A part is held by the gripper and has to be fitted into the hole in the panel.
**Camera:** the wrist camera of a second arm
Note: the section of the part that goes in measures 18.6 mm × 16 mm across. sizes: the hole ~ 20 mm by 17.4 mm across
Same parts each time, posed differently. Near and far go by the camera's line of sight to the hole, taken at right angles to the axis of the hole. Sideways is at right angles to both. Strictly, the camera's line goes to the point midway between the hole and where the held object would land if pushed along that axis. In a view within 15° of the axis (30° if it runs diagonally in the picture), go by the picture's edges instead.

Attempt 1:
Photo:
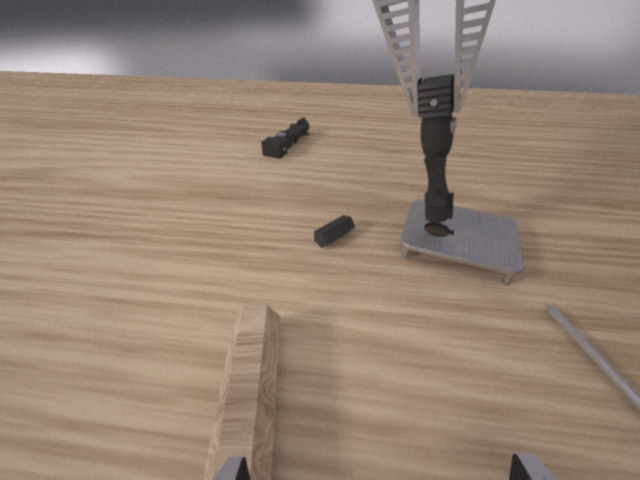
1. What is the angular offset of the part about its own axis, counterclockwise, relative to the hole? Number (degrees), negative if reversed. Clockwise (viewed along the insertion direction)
-1
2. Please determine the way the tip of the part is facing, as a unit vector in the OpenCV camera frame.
[0.19, 0.83, 0.53]

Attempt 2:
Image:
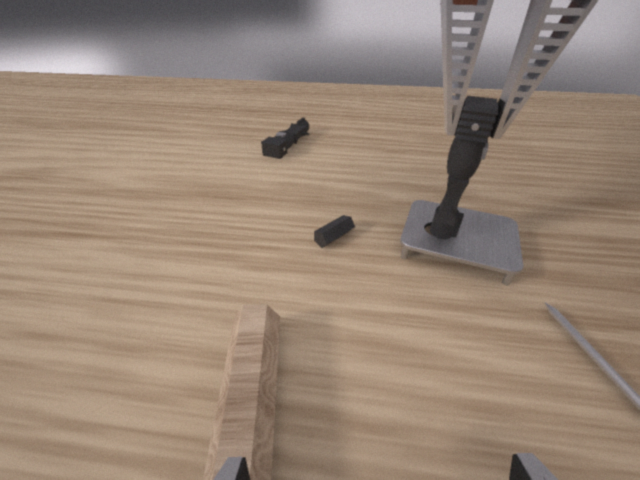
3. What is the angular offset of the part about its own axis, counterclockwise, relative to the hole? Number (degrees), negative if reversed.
-1
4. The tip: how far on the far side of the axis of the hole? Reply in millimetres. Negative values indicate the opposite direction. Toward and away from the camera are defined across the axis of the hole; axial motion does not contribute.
-3
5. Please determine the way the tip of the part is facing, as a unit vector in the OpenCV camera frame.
[-0.01, 0.78, 0.63]

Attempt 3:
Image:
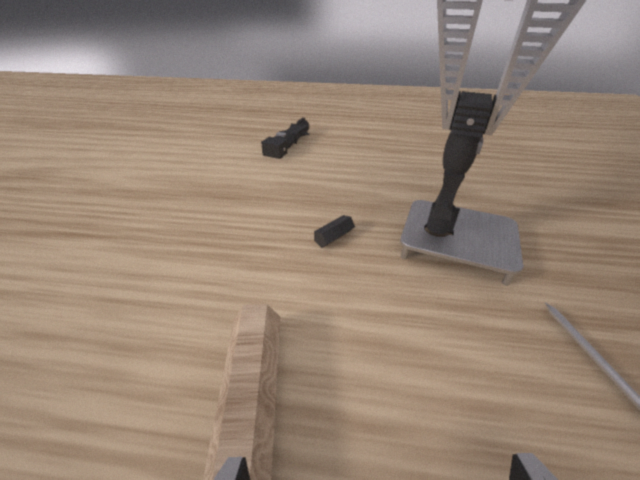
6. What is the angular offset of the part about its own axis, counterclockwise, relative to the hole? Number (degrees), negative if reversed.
0
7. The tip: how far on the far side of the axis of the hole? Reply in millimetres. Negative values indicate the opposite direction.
0
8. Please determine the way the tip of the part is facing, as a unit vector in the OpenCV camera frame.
[-0.01, 0.78, 0.63]

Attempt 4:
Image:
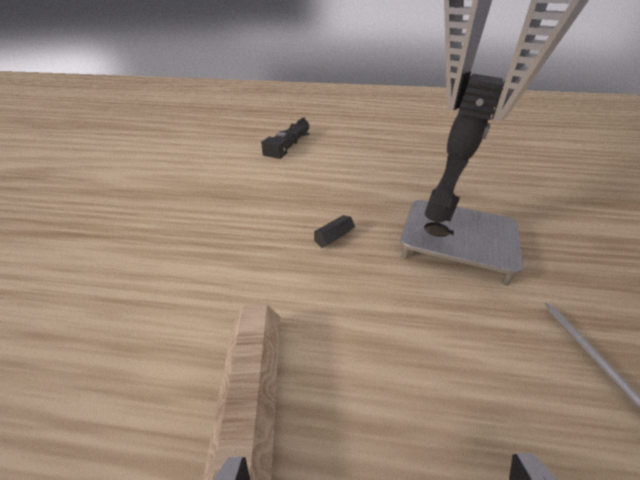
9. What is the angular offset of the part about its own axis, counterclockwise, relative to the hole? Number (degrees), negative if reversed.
-2
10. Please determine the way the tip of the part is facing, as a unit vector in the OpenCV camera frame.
[-0.09, 0.78, 0.61]
